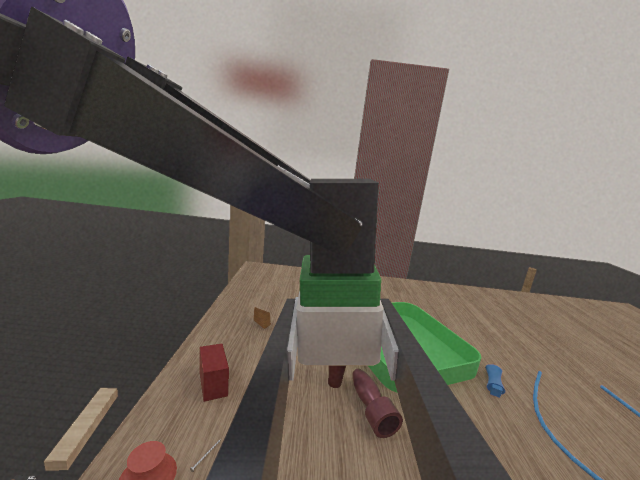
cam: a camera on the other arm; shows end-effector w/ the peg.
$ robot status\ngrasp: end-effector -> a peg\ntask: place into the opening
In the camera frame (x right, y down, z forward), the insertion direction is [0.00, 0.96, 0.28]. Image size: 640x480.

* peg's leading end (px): (340, 262)
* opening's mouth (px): (338, 266)
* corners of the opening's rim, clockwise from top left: (310, 257), (363, 257), (371, 276), (308, 276)
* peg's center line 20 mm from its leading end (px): (341, 218)
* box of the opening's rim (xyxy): [308, 257, 371, 276]
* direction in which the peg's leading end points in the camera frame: [0.00, 0.96, 0.28]
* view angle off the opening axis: 70°
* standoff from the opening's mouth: 0.0033 m
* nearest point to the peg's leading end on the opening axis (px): (338, 259)
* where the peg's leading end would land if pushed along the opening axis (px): (340, 269)
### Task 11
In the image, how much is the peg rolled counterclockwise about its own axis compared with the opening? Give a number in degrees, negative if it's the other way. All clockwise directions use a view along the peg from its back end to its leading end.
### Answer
0
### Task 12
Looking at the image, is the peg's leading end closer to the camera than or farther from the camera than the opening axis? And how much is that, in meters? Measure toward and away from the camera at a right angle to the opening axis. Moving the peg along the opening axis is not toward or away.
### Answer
0.0049 m closer
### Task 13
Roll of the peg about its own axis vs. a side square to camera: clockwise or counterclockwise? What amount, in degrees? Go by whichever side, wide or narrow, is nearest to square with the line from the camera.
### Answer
4° counterclockwise
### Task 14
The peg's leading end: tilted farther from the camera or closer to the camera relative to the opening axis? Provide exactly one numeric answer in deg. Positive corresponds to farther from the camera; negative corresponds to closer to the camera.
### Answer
0
